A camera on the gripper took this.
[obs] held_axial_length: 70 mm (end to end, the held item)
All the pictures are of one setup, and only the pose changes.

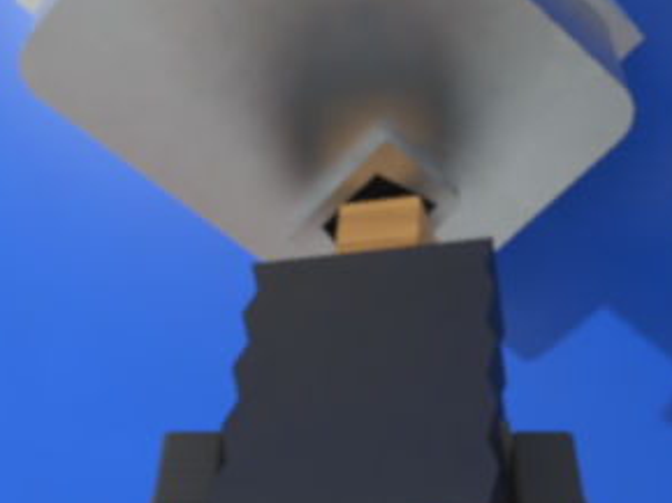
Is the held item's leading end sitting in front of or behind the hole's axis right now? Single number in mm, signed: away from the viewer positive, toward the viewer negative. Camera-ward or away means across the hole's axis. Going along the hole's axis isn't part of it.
-0.4
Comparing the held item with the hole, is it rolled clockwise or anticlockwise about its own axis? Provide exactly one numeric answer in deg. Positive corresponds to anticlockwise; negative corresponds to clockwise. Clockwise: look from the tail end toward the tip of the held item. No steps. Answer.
-39
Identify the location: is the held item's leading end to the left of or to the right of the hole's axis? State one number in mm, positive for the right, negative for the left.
1.7
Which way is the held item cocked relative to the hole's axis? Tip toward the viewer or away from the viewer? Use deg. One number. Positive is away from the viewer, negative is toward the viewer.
-3
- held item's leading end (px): [385, 226]
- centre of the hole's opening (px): [374, 220]
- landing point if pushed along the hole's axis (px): [384, 218]
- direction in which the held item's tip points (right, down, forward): [0.05, -0.70, 0.71]

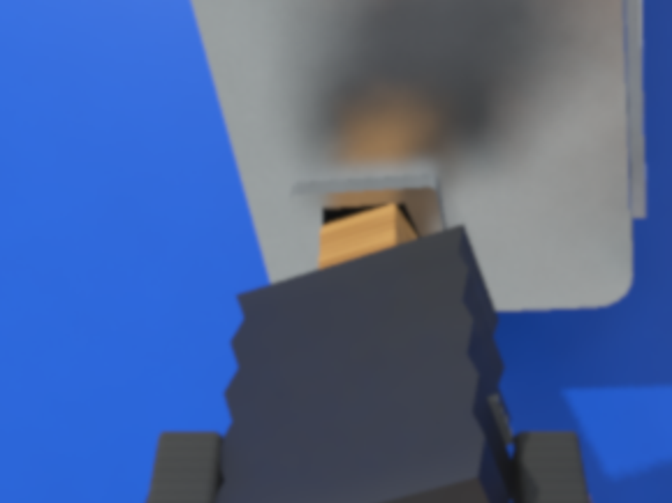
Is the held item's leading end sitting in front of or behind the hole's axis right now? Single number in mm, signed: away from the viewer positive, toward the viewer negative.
0.1
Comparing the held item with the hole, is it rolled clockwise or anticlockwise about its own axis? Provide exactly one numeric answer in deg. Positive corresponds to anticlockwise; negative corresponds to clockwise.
11
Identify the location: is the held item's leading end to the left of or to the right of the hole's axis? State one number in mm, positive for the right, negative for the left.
0.0
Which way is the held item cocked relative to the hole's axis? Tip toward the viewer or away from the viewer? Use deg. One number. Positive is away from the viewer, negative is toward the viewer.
7
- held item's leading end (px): [368, 239]
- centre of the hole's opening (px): [369, 234]
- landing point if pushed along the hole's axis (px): [369, 234]
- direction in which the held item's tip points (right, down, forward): [0.00, -0.67, 0.75]
